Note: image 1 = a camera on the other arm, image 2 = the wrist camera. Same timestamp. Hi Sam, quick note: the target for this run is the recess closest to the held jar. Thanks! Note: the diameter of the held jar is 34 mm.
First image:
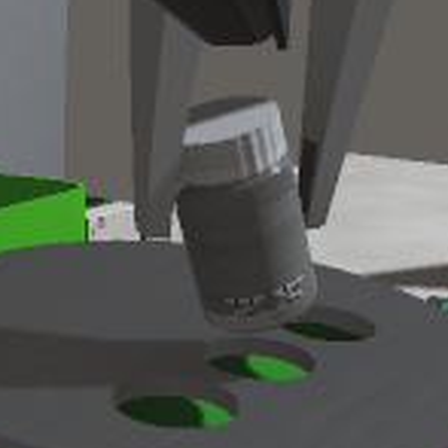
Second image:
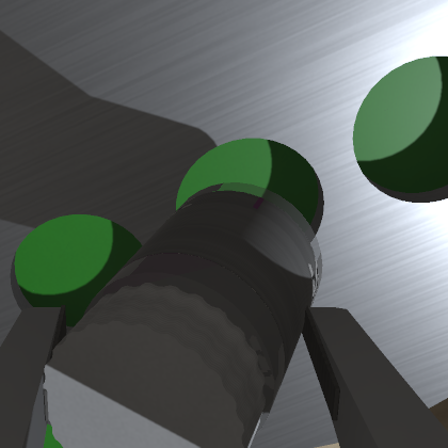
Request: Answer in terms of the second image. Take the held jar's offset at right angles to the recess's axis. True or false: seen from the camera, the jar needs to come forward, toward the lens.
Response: True

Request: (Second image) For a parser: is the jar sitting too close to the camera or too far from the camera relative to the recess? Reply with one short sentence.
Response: It is too far from the camera.

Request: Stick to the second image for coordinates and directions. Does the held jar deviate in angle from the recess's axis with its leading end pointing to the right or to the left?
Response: right

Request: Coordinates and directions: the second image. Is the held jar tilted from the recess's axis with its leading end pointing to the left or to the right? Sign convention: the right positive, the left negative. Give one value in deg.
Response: 20.9

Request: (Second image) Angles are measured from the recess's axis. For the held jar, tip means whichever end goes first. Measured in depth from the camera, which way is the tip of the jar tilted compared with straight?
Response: Away from the camera
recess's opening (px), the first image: (258, 357)
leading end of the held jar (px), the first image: (261, 304)
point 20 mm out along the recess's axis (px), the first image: (265, 294)
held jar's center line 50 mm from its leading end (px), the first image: (225, 148)
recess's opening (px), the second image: (249, 208)
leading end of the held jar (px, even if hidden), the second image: (244, 253)
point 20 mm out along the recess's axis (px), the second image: (261, 245)
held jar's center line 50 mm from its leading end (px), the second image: (160, 385)
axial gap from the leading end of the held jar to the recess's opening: 18.1 mm
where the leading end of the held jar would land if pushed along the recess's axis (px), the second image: (235, 219)
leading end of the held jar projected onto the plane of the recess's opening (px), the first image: (254, 361)

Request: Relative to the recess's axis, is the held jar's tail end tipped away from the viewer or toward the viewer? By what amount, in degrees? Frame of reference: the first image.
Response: toward, 13.4°

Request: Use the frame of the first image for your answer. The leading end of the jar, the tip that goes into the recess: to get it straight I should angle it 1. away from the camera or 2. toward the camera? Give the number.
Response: 2

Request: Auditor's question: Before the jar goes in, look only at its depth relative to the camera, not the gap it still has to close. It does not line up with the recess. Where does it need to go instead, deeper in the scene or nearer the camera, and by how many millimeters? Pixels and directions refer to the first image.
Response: Deeper in the scene, 4.3 mm

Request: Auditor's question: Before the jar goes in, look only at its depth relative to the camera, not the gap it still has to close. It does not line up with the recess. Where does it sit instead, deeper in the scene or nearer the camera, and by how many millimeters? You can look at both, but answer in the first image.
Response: Nearer the camera, 4.3 mm
